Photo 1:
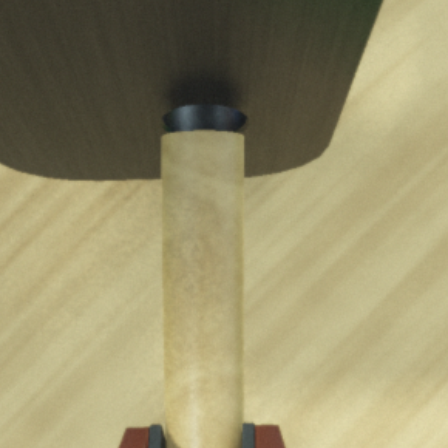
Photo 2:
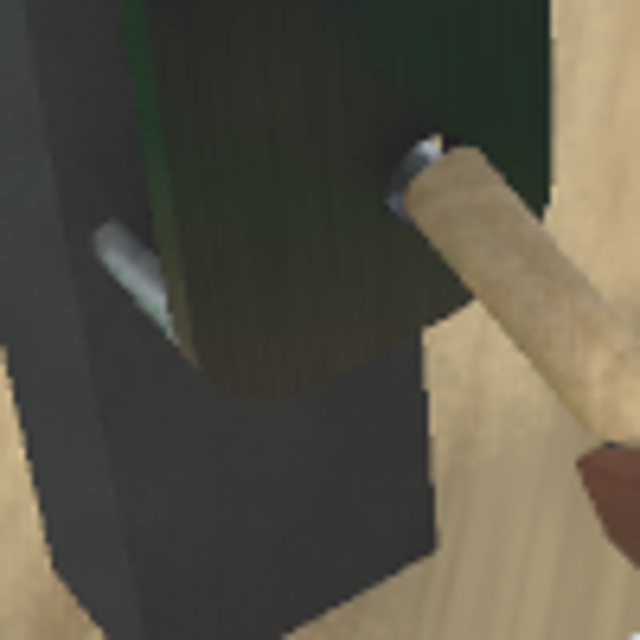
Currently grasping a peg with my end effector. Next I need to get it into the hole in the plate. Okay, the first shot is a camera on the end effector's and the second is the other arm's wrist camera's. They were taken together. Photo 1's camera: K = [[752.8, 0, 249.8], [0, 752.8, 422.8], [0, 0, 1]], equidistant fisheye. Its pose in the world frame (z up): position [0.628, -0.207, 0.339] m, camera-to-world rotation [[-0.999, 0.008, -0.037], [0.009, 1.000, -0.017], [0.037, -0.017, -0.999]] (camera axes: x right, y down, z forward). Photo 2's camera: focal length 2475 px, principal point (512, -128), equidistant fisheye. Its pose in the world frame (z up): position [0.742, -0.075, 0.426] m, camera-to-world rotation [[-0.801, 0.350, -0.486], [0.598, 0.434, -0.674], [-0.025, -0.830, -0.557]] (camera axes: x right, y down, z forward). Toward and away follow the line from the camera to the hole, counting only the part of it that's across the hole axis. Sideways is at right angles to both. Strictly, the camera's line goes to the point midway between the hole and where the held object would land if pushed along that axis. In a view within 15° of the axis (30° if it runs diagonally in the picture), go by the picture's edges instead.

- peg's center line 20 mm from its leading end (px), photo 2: (551, 312)
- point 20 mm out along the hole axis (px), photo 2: (540, 278)
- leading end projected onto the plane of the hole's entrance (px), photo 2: (427, 167)
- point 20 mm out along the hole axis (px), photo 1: (204, 272)
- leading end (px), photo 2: (442, 180)
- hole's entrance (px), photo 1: (204, 123)
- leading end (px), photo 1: (202, 136)
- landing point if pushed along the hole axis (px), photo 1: (203, 117)

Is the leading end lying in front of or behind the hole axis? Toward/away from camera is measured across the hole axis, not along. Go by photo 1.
in front
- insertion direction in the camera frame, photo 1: [-0.01, -1.00, 0.02]
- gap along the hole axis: 2.7 mm
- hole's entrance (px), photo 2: (429, 180)

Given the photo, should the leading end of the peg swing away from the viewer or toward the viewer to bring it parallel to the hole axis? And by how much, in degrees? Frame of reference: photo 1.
15° away

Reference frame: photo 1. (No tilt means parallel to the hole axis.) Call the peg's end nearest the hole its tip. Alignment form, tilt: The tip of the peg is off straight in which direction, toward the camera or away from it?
The tip is off straight by 15° toward the camera.
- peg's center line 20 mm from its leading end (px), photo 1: (203, 293)

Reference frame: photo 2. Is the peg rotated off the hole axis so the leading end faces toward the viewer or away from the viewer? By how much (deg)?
13° toward
